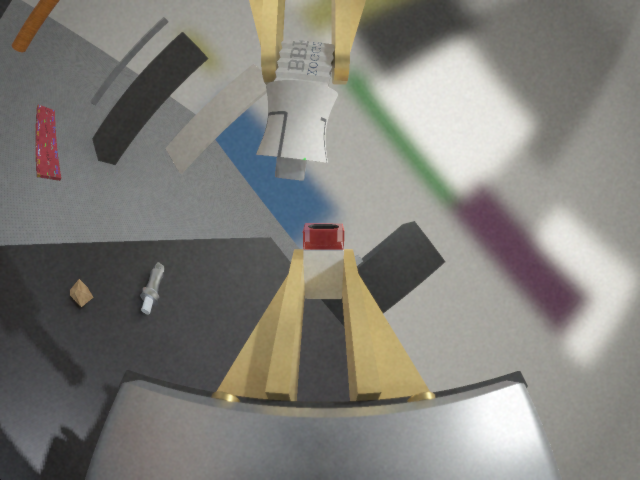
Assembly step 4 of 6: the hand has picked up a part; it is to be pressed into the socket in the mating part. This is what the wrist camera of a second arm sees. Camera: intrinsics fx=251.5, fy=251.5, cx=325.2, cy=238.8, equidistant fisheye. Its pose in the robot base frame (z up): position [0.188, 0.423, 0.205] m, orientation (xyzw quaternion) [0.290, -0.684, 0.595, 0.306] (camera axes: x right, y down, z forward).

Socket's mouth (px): (323, 226)
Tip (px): (289, 178)
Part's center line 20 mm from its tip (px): (299, 108)
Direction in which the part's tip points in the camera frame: [-0.14, 0.95, 0.29]
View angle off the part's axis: 86°
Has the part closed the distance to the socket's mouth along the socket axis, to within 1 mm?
No
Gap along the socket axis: 17 mm
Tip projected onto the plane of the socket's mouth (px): (291, 237)
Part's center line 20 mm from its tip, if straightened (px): (288, 107)
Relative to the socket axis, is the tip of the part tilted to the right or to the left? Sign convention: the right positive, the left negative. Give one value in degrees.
-8
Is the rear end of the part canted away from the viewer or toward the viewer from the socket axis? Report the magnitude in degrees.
3° away
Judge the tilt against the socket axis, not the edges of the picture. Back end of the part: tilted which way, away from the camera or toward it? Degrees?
Away from the camera, 3°
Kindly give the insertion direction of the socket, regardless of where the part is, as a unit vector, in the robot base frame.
[-0.73, -0.24, -0.64]
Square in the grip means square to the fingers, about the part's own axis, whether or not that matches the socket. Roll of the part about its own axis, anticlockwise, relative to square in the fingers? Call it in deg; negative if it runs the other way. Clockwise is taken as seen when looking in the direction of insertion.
0
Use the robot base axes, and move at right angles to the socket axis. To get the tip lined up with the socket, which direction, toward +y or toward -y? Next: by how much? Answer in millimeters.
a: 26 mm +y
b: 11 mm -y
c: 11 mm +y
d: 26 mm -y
b
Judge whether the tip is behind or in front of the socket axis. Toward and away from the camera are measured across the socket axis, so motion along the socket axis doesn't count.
In front
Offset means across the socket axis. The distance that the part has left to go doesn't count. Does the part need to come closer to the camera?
No.
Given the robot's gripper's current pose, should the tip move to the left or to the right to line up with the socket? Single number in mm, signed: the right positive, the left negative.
+10
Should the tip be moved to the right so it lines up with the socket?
Yes
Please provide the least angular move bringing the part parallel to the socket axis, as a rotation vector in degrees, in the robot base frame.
[-4, 8, 2]
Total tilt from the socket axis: 9°
